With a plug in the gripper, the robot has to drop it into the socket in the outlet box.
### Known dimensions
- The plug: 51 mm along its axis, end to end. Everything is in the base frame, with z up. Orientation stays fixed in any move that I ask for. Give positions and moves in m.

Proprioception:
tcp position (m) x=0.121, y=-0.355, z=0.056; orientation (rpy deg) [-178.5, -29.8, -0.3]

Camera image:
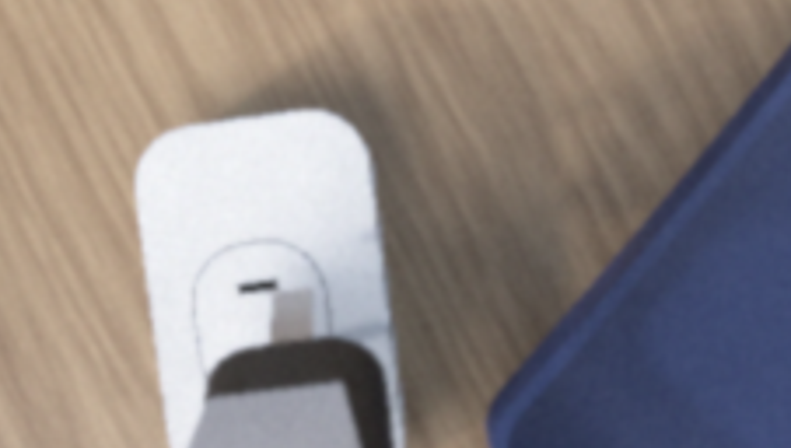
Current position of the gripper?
x=0.121, y=-0.355, z=0.056

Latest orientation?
[-178.5, -29.8, -0.3]

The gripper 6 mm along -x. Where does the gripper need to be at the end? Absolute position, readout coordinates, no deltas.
x=0.115, y=-0.355, z=0.056
